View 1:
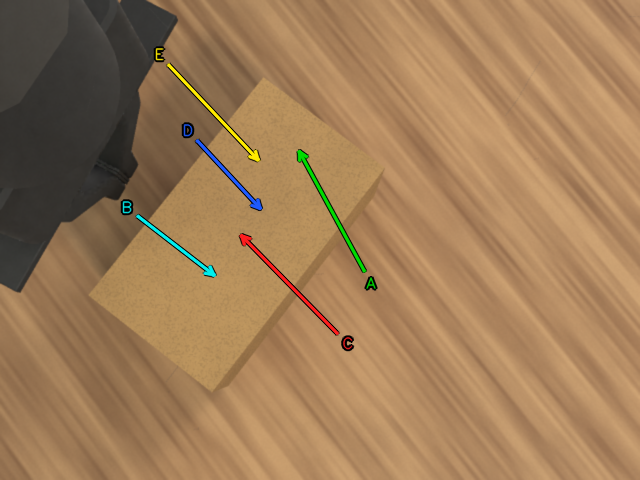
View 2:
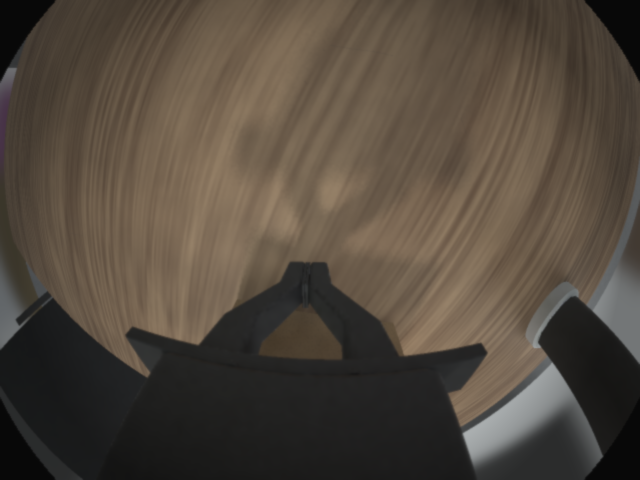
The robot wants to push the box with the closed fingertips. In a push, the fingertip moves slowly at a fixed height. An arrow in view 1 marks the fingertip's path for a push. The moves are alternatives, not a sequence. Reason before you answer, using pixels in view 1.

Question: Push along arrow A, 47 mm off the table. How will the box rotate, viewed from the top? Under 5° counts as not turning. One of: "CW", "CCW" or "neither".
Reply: Center of mass: [244, 241]
Path: [364, 271] to [299, 151]
Looking along the push, its line passes 39 mm right of the center of mass.
Pushing on the right turns it counterclockwise.
Answer: CCW

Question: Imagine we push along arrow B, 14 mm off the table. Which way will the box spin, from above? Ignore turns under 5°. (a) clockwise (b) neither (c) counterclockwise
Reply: Center of mass: [244, 241]
Path: [137, 216] to [213, 274]
Looking along the push, its line passes 20 mm right of the center of mass.
Pushing on the right turns it counterclockwise.
Answer: c
